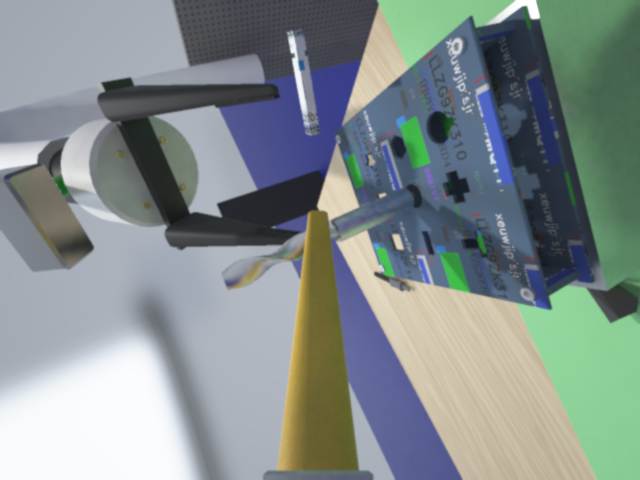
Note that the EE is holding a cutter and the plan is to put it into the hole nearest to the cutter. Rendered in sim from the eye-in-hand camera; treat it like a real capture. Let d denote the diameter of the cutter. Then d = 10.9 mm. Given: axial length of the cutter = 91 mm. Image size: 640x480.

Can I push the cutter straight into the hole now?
No. Tilt the cutter's rear end 2° up in the image and 3° towards the camera, pivoting on its leading end. Shift the cutter 1.9 mm towards the camera. Then guide it straight in.
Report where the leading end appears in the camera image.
[408, 197]
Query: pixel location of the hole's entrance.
[413, 196]
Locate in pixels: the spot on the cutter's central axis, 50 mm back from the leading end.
[314, 240]
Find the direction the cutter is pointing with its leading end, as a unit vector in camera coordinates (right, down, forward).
[0.88, -0.40, 0.24]
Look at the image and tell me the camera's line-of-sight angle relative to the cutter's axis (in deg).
58°
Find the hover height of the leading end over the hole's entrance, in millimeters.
1.6 mm
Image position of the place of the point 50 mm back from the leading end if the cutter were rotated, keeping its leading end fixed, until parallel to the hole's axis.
[314, 235]
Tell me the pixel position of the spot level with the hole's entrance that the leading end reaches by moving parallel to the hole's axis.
[411, 196]
